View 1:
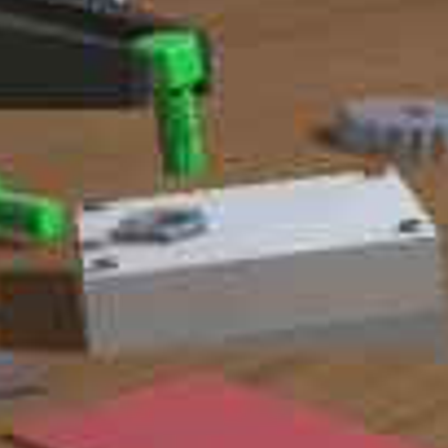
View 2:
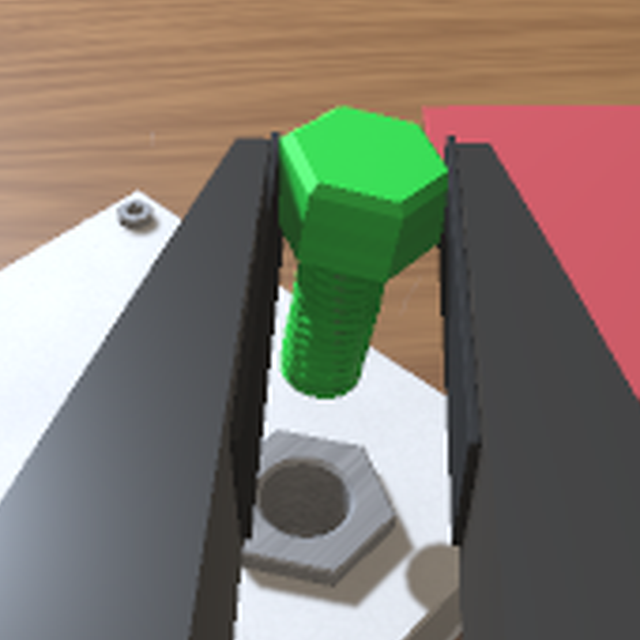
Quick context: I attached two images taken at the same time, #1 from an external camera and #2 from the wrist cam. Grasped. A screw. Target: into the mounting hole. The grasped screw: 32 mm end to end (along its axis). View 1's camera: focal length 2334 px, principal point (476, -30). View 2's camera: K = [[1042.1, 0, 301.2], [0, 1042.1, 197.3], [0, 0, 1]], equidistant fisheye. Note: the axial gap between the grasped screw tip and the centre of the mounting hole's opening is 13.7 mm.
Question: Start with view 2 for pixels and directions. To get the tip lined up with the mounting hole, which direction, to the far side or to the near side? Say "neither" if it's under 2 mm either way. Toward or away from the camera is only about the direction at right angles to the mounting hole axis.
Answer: near side
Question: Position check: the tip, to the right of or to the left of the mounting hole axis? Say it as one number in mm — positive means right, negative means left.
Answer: 0.0
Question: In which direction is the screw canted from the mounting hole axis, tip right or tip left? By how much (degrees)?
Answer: left, 5°
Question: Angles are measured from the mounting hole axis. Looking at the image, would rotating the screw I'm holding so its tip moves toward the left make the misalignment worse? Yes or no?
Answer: Yes
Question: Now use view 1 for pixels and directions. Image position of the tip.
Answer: (183, 169)
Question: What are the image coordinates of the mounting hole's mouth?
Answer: (163, 219)
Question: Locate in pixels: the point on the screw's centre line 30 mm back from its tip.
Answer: (164, 49)
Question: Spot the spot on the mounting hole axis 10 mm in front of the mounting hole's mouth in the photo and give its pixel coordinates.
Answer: (159, 179)
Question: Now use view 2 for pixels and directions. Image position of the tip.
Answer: (319, 369)
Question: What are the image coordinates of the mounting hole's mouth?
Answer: (305, 497)
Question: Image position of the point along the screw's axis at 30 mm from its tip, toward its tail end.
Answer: (366, 168)
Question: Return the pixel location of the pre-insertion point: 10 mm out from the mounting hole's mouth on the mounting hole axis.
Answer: (310, 447)
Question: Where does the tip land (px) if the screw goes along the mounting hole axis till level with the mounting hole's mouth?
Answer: (311, 440)
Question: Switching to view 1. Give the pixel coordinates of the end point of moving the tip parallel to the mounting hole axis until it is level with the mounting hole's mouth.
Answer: (188, 224)
